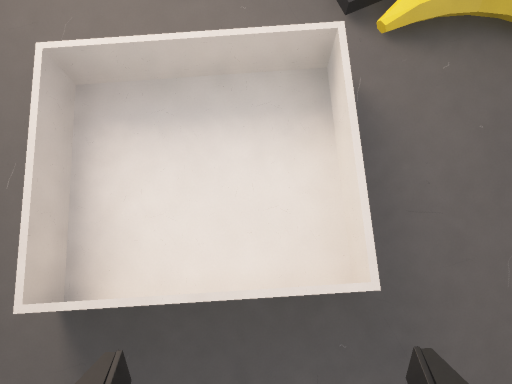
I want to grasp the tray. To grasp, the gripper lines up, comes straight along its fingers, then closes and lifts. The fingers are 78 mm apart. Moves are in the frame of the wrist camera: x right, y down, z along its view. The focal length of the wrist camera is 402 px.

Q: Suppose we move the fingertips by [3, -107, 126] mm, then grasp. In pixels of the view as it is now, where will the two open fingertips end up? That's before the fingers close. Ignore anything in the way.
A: [201, 93] and [333, 89]

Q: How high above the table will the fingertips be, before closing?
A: 23 mm

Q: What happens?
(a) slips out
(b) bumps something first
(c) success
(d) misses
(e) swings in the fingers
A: b

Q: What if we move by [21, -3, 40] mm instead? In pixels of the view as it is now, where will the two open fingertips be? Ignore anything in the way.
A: [216, 310] and [423, 307]
